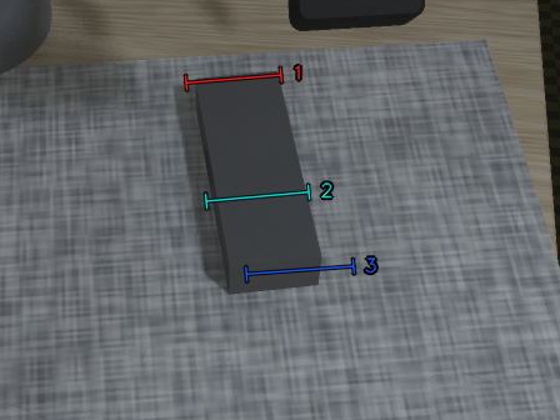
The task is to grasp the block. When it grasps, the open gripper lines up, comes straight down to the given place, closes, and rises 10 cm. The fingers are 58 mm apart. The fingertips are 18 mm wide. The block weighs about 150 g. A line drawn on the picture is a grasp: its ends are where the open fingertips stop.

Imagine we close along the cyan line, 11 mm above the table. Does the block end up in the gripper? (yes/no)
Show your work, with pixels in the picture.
Open fingertips: (206, 201) and (308, 192)
Way in: clear.
The fingers overlap it by 14 mm from their tips.
Width at the pads: 48 mm
Once gripped, the pads press on it head-on.
Weight: about 150 g
Center of mass: (254, 177), 13 mm horizontally from the middle of where it's gripped
The pads can hold that.
Answer: yes
